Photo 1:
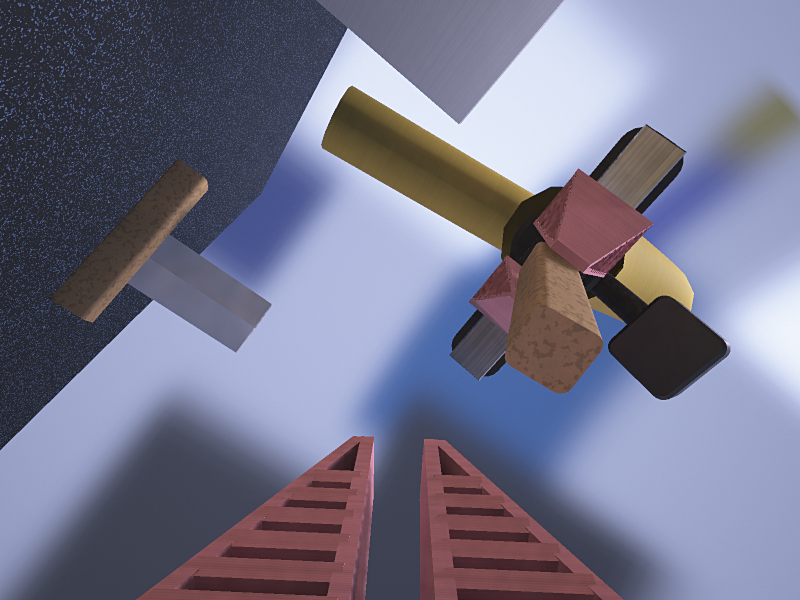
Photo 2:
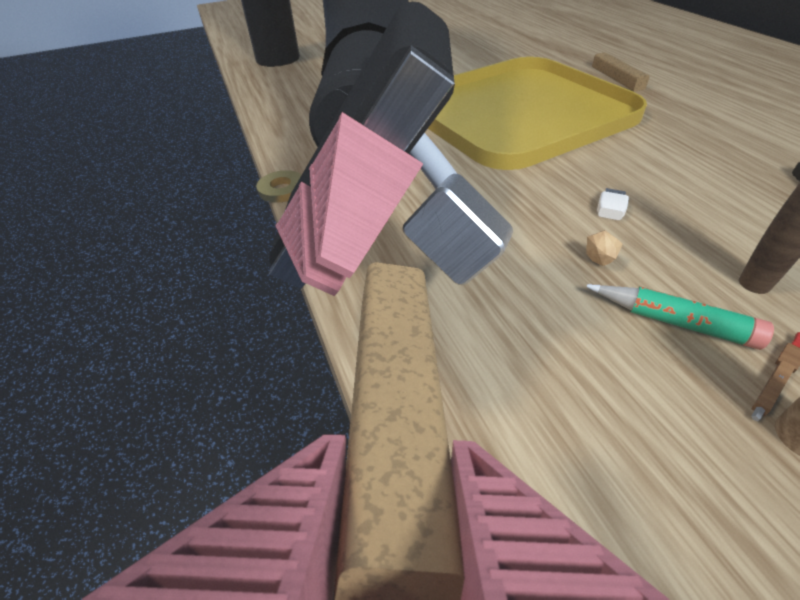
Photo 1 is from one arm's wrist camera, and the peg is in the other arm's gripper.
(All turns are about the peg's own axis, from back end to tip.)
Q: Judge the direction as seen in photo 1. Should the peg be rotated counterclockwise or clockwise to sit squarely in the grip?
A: clockwise

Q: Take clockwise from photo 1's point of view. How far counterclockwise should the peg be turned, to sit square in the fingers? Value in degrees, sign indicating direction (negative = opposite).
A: -8

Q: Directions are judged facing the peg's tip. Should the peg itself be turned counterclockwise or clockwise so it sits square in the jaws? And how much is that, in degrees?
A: clockwise, 8°

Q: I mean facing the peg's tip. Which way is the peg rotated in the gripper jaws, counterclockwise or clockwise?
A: counterclockwise

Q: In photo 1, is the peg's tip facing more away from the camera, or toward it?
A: toward
